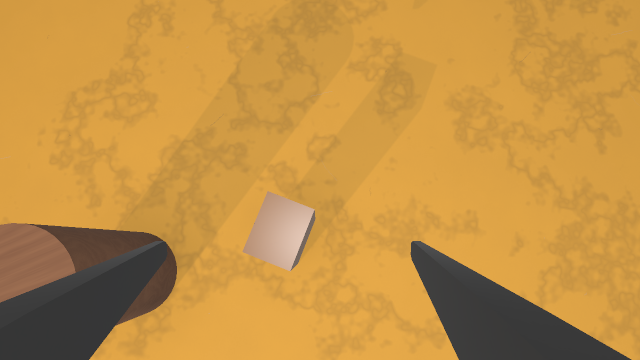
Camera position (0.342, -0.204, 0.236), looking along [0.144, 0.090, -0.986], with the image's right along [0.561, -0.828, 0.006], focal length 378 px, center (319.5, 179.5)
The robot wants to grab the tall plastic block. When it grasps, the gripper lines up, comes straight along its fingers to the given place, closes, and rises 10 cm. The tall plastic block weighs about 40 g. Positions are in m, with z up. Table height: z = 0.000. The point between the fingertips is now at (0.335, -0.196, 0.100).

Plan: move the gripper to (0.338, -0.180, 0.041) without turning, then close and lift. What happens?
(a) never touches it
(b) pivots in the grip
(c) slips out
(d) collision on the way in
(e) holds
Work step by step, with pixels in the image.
Open fingertips: (191, 223) and (359, 224)
Their height above the table: 0.041 m
Way in: clear.
The fingers overlap it by 0.028 m from their tips.
Width at the pads: 0.029 m
Once gripped, the pads press on it head-on.
Weight: about 40 g
Center of mass: (285, 232)
The pads can hold that.
Answer: e

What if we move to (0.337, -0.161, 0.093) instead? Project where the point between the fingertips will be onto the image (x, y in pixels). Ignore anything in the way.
(217, 192)

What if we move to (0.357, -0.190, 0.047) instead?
(312, 203)

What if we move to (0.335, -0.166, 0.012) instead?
(258, 218)

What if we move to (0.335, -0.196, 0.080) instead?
(292, 248)

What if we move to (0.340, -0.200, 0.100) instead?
(306, 244)

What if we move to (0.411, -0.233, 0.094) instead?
(481, 137)

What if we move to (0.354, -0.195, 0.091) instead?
(317, 205)
